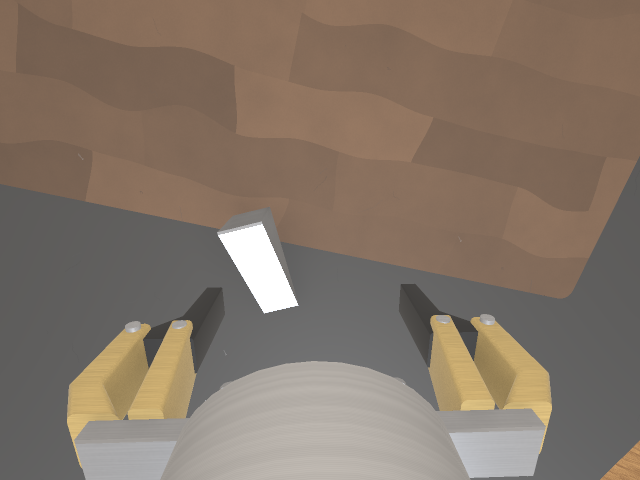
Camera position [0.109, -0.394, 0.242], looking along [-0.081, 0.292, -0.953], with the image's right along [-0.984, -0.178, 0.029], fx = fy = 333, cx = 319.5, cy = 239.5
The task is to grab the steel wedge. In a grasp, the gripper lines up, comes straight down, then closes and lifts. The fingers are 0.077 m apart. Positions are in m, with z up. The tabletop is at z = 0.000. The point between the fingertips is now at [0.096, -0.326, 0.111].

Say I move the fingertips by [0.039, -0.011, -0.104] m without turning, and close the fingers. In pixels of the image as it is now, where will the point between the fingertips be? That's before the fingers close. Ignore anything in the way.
[259, 210]

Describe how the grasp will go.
It's held firmly, and lifts cleanly.

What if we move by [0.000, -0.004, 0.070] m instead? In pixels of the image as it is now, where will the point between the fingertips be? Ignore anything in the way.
[316, 428]

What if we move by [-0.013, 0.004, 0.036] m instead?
[349, 367]

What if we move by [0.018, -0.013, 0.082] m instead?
[233, 433]

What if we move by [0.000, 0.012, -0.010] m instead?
[307, 312]
